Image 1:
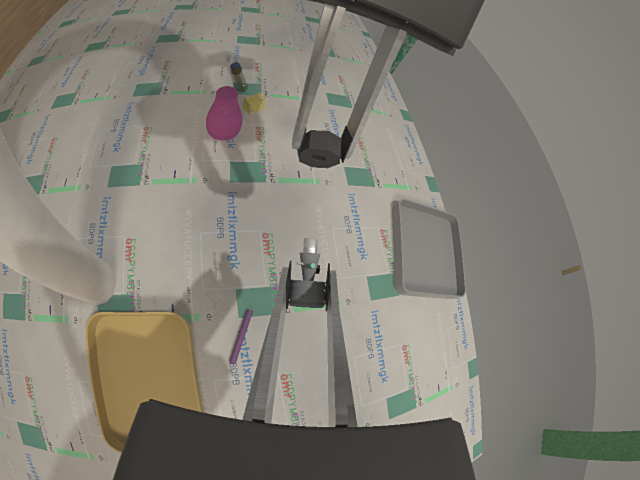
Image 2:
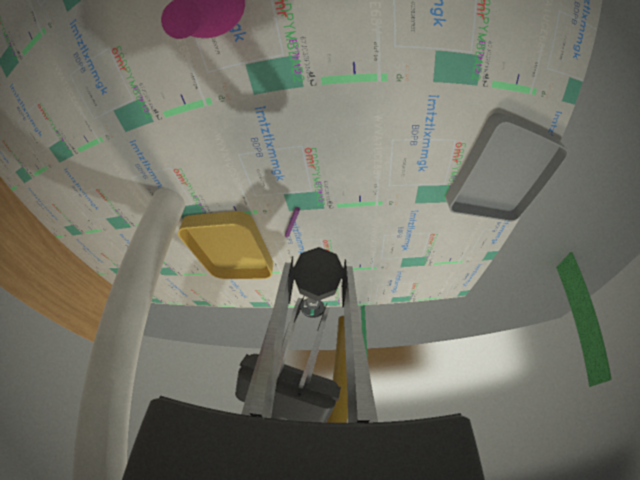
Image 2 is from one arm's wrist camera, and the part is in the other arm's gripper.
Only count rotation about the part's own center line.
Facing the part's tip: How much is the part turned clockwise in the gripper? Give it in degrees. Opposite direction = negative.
-14

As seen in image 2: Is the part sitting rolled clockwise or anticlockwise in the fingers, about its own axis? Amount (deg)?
Anticlockwise, 14°
